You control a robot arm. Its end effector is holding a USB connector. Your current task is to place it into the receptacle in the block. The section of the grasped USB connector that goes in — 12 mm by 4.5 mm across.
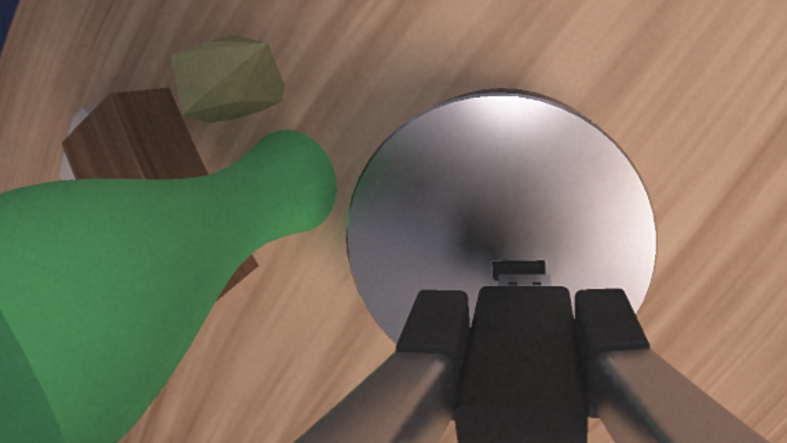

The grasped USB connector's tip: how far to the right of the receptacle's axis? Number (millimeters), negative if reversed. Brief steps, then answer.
Tip at [525, 282], receptacle at [519, 270]
Gap along the axis ≈ 1.2 mm
Pushed straight in, it lands at [525, 280]
Its miss has a component of 5.9 px right
Scale that way ≈ 4.27 px/mm
Offset = 5.9 / 4.27 = 1.4 mm
Answer: 1.4

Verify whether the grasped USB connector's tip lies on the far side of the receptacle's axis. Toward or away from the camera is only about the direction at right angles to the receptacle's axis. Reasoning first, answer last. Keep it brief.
Tip at [525, 282], receptacle at [519, 270]
Gap along the axis ≈ 1.2 mm
Pushed straight in, it lands at [525, 280]
Its miss has a component of 10.2 px to the far side
Scale that way ≈ 3.88 px/mm
Offset = 10.2 / 3.88 = 2.6 mm
Answer: Yes

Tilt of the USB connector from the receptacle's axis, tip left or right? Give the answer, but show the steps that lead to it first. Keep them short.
Tip at [525, 282]
50 mm back along its center line: [521, 420]
If it were straight, that would be at [531, 419]
The difference has a component of 9.7 px left
At about 6.95 px/mm, that's 9.7 / 6.95 = 1.4 mm
Its back end leans asin(1.4 / 50) = 2° that way, so its tip points right
Answer: Right
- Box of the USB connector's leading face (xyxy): [499, 273, 551, 291]
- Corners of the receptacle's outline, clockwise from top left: [492, 261], [545, 260], [545, 279], [492, 280]
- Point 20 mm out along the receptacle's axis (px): [519, 309]
